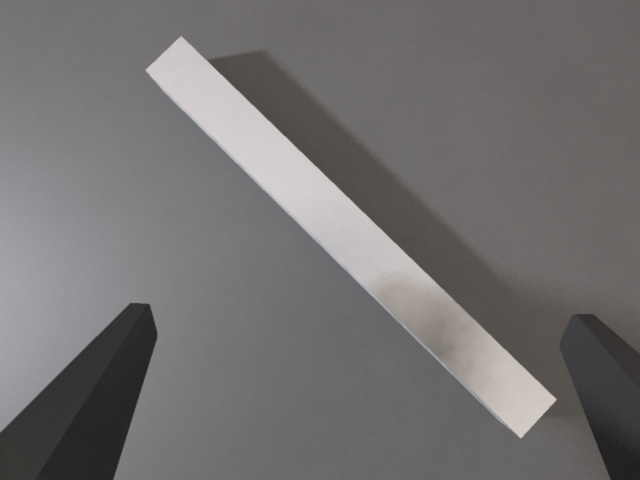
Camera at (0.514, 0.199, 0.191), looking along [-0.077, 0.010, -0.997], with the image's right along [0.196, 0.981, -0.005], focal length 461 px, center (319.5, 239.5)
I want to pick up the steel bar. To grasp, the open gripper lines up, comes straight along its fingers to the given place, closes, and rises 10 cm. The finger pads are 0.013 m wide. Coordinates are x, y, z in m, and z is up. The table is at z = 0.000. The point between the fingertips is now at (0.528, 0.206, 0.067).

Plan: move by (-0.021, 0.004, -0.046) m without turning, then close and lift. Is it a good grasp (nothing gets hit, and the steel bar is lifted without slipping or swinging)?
No.

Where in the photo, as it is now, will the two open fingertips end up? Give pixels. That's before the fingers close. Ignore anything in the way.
(199, 248) and (496, 255)

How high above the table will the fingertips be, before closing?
0.021 m
